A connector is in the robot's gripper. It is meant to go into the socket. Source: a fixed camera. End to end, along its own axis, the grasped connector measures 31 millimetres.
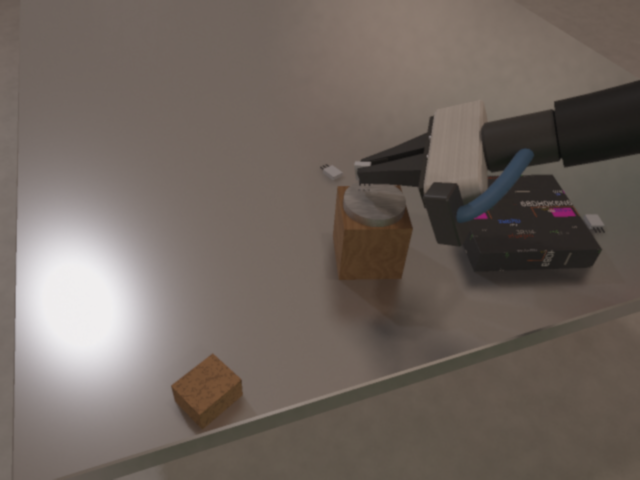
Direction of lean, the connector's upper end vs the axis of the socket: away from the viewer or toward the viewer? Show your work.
Lower end at (364, 185)
30 mm back along its center line: (362, 163)
If it were straight, that would be at (368, 162)
The difference has a component of 1.7 px toward the viewer
At about 0.57 px/mm, that's 1.7 / 0.57 = 3.0 mm
Its upper end leans asin(3.0 / 30) = 6° that way, so its lower end points away from the viewer
So: toward
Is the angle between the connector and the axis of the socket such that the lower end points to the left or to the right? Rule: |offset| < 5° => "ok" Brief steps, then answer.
Lower end at (364, 185)
30 mm back along its center line: (362, 163)
If it were straight, that would be at (368, 162)
The difference has a component of 5.3 px to the left
At about 0.98 px/mm, that's 5.3 / 0.98 = 5.4 mm
Its upper end leans asin(5.4 / 30) = 10° that way, so its lower end points to the right
So: right
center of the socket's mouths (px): (364, 189)
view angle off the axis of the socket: 52°
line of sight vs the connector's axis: 47°
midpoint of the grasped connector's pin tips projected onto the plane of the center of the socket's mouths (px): (364, 189)
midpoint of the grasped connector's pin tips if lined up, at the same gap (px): (364, 186)
